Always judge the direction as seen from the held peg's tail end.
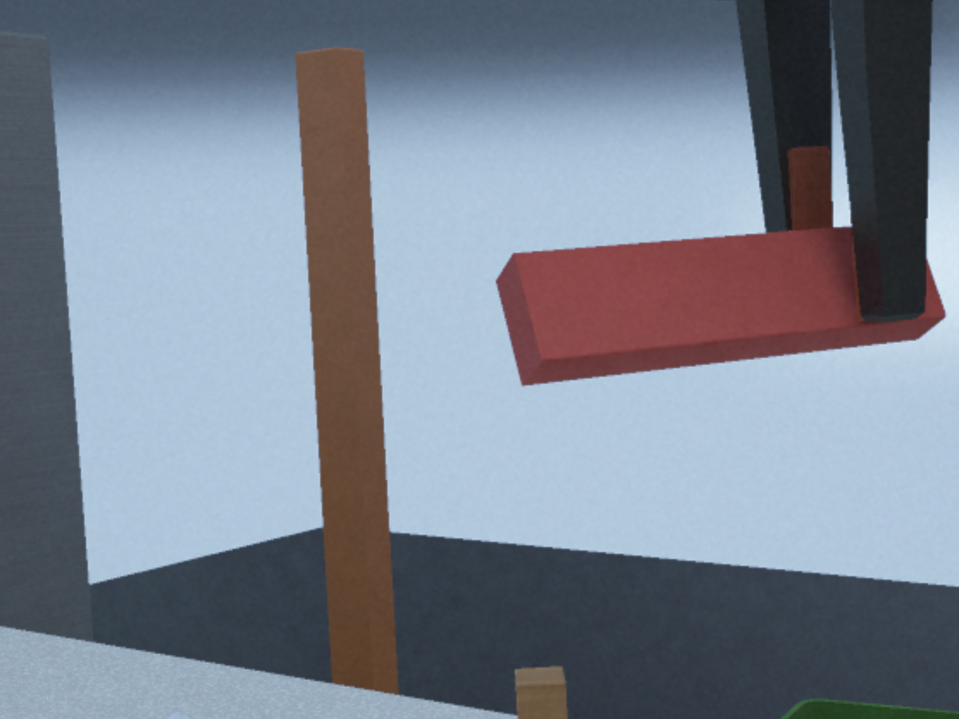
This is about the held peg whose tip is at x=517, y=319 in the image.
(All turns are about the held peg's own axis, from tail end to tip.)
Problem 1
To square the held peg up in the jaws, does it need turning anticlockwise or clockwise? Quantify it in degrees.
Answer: Anticlockwise, 26°
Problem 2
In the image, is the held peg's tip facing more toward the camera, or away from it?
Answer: Toward
